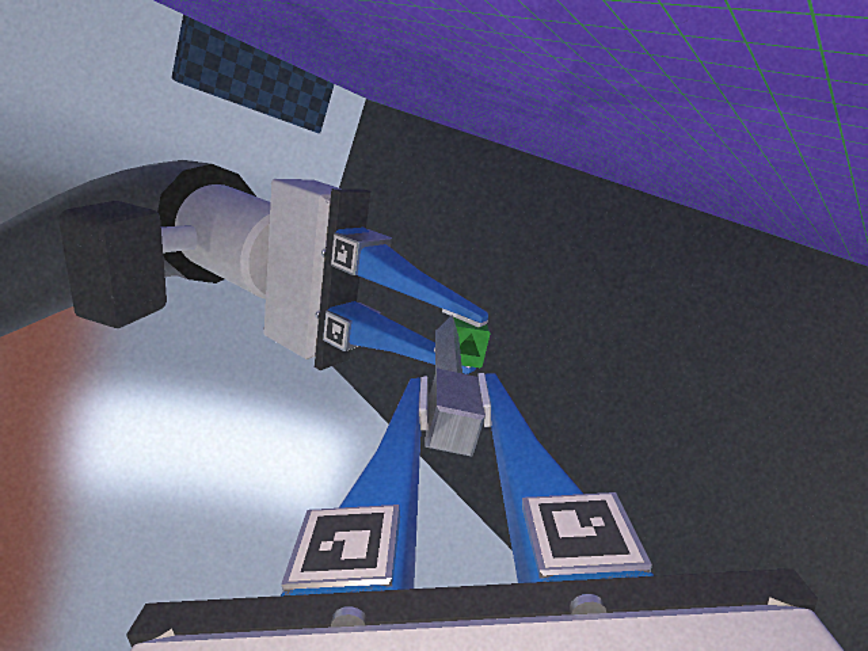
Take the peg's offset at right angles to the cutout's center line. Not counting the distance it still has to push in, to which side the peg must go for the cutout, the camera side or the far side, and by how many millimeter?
To the far side, 12.1 mm.
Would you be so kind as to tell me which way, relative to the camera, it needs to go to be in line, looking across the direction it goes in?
Away from the camera
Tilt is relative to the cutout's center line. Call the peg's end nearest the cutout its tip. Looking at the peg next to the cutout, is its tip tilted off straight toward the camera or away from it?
Its tip is tilted off away from the camera.
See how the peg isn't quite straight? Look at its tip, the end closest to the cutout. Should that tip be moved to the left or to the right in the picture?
Left
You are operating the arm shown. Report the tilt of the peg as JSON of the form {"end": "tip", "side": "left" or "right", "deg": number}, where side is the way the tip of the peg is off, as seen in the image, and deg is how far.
{"end": "tip", "side": "right", "deg": 2}
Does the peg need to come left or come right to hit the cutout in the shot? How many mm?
Right, 6.6 mm
